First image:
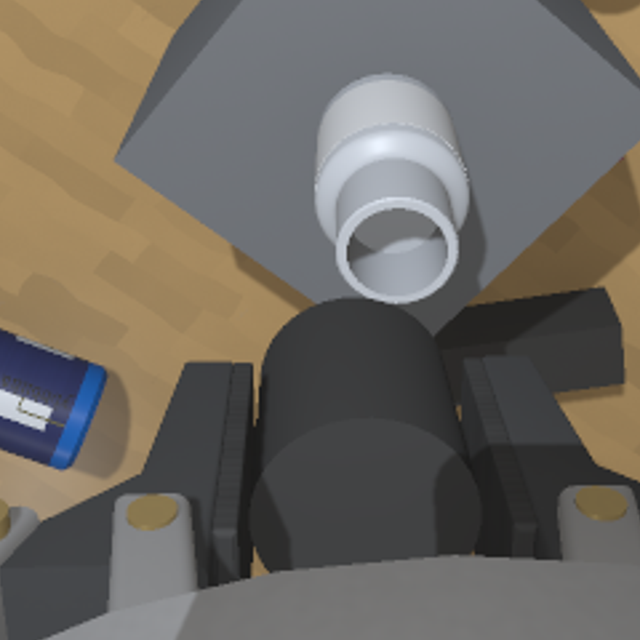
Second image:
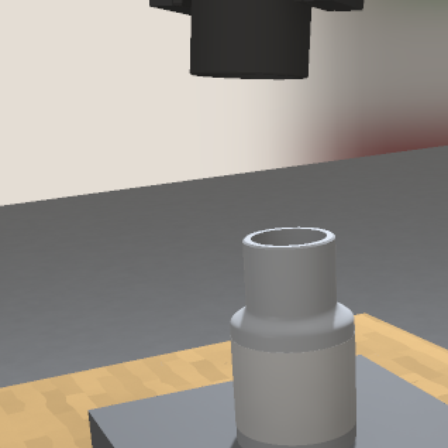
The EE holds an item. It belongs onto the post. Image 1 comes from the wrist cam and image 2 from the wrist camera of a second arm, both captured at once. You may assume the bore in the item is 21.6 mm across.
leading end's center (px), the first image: (352, 380)
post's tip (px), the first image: (397, 253)
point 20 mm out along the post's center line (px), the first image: (403, 319)
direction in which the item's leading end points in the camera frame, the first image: [-0.02, -0.32, 0.95]
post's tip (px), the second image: (288, 236)
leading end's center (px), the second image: (248, 76)
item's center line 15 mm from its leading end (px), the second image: (251, 2)
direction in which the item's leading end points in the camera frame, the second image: [-0.03, 0.97, 0.24]
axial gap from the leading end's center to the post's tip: 34.7 mm
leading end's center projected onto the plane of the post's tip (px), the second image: (256, 235)
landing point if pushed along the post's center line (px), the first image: (350, 254)
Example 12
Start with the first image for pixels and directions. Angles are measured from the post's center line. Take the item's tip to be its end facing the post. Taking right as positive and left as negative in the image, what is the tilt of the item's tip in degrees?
-2.5°
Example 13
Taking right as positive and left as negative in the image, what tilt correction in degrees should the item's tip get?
2.5°
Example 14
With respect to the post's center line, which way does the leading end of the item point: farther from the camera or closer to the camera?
farther
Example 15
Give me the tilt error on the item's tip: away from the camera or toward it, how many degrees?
Away from the camera, 7.3°
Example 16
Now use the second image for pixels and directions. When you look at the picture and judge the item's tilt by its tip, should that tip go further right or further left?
The tip should go further right.
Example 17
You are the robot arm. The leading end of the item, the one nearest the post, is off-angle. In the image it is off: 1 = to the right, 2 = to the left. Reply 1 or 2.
2
